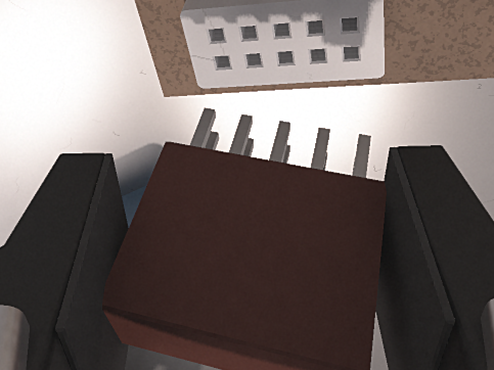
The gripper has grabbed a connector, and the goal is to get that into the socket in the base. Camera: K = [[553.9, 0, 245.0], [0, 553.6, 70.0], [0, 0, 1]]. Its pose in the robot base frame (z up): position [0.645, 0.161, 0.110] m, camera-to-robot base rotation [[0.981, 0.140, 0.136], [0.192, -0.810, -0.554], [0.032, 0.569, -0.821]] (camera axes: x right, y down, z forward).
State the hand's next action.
Swing the connector's rear end 8° right and 12° toward the camera, pivoting on its leading end. Twist it 8° counterclockwise, as seen from its rear end. Shift the connector 1 mm left and 3 mm toward the camera. Then push it straight in.
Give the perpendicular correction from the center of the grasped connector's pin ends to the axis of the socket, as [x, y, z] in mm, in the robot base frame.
[-1.9, 3.1, -0.1]
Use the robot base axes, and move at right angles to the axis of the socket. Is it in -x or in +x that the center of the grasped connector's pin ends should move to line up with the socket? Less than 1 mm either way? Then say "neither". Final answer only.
-x
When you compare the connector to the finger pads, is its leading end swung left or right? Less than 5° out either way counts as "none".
right
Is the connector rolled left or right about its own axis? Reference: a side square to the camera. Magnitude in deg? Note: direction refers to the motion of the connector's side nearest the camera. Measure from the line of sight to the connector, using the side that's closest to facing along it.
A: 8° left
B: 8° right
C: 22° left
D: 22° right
A
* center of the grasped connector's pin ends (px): (285, 136)
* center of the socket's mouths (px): (283, 44)
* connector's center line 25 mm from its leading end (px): (237, 327)
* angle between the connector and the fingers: 19°
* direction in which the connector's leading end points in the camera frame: [0.25, -0.72, 0.65]
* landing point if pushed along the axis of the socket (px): (290, 63)
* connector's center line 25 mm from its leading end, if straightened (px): (271, 312)
